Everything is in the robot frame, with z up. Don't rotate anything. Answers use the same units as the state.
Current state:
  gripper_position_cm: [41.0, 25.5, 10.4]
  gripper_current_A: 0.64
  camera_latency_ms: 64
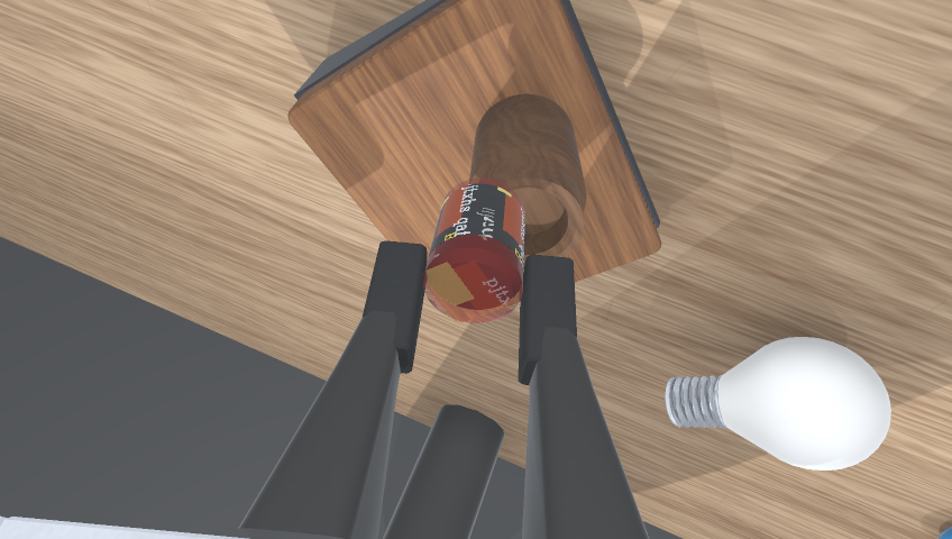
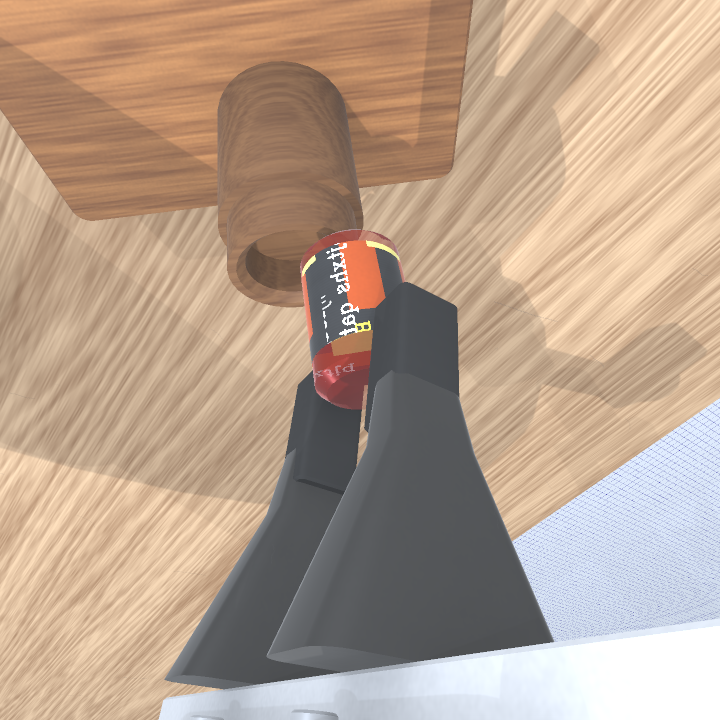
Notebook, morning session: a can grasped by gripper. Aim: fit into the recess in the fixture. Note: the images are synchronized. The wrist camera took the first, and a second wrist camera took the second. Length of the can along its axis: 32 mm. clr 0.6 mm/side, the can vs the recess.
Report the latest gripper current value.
0.64 A
